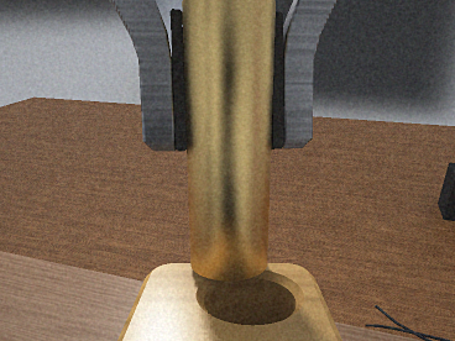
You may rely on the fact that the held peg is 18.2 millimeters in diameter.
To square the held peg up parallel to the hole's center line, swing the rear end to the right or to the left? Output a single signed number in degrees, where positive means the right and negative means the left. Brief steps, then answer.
Leading end at (229, 262)
50 mm back along its center line: (228, 33)
If it were straight, that would be at (228, 33)
The difference has a component of 0.0 px to the right
At about 5.03 px/mm, that's 0.0 / 5.03 = 0.0 mm
Its rear end leans asin(0.0 / 50) = 0° that way
Answer: 0
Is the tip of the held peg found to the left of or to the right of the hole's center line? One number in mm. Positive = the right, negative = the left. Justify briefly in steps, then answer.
Leading end at (229, 262), hole at (249, 293)
Gap along the axis ≈ 1.3 mm
Pushed straight in, it lands at (229, 267)
Its miss has a component of 20.7 px to the left
Scale that way ≈ 4.47 px/mm
Offset = 20.7 / 4.47 = 4.6 mm
Answer: -4.6
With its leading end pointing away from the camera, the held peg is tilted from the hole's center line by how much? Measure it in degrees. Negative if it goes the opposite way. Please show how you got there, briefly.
Leading end at (229, 262)
50 mm back along its center line: (228, 33)
If it were straight, that would be at (228, 33)
The difference has a component of 0.0 px nearer to the camera
At about 0.69 px/mm, that's 0.0 / 0.69 = 0.0 mm
Its rear end leans asin(0.0 / 50) = 0° that way
Answer: 0
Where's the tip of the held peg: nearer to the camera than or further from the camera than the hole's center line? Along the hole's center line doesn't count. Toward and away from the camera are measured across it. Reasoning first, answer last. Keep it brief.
Leading end at (229, 262), hole at (249, 293)
Gap along the axis ≈ 1.3 mm
Pushed straight in, it lands at (229, 267)
Its miss has a component of 25.6 px further from the camera
Scale that way ≈ 2.17 px/mm
Offset = 25.6 / 2.17 = 11.8 mm
Answer: Further
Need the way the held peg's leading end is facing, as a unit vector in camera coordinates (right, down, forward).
[0.00, 0.96, 0.29]
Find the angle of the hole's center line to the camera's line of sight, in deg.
60°
